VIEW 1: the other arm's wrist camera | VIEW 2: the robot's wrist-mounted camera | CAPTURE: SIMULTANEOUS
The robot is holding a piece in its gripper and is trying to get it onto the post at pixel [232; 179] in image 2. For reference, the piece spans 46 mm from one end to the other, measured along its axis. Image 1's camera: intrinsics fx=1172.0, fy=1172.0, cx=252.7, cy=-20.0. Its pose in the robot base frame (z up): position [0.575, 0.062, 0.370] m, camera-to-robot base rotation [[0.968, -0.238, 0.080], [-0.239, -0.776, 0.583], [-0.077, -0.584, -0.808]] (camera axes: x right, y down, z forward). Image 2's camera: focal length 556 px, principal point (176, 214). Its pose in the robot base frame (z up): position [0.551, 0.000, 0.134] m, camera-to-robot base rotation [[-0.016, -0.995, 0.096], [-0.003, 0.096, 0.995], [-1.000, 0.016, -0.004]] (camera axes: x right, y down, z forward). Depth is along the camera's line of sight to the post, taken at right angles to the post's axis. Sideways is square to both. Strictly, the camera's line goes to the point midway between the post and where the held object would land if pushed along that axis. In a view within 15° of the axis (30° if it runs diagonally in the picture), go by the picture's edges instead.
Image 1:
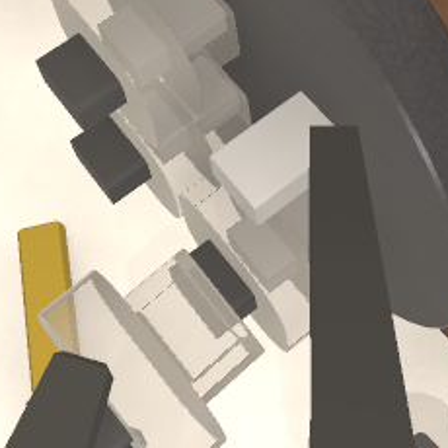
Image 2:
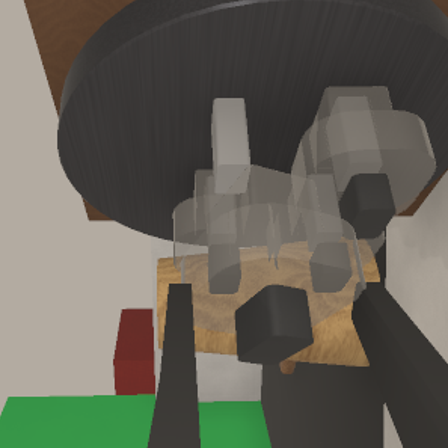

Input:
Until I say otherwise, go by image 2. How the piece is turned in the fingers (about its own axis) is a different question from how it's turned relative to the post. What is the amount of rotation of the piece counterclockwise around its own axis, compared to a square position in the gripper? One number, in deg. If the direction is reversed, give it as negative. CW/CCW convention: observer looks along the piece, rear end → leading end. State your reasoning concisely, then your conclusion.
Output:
Across its leading end, its midline runs from (226, 191) to (290, 206)
Square in the fingers, that would run from (222, 199) to (295, 199)
So it's rolled about 22° clockwise
Final answer: -22
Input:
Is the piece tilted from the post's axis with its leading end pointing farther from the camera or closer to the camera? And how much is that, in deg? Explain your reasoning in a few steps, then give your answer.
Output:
If it were straight, the piece would be seen about 60° from end-on
It's seen about 56° from end-on
Its rear end leans 60 - 56 = 4° closer to the camera, so its leading end points farther from the camera
Final answer: farther, 4 deg
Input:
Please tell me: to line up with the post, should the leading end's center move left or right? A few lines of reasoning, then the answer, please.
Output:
Leading end at (258, 199), post at (232, 179)
Gap along the axis ≈ 18.5 mm
Pushed straight on, it lands at (253, 148)
Its miss has a component of 23.9 px right
Scale that way ≈ 3.08 px/mm
Offset = 23.9 / 3.08 = 7.8 mm
Final answer: left
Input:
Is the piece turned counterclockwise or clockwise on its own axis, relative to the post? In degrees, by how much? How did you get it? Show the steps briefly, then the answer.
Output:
Across its leading end, its midline runs from (226, 191) to (290, 206)
Matched to the post, that would run from (222, 199) to (295, 199)
So it's rolled about 22° clockwise
Final answer: clockwise, 22 deg
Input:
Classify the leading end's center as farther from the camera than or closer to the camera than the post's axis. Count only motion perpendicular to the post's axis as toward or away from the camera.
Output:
closer
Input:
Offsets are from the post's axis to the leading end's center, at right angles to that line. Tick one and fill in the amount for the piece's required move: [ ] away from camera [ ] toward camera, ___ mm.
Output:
Away from camera, 16.7 mm
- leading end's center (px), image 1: (217, 302)
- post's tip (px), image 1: (233, 191)
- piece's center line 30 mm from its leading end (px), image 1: (114, 391)
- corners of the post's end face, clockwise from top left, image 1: (208, 154), (254, 208), (258, 228), (213, 174)
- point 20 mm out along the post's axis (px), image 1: (165, 241)
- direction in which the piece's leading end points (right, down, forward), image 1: [0.75, -0.56, 0.35]
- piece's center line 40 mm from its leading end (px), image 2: (271, 327)
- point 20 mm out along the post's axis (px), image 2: (236, 231)
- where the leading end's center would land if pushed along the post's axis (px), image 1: (280, 254)
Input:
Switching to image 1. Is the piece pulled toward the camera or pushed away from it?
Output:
pulled
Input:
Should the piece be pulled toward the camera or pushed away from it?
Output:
pushed
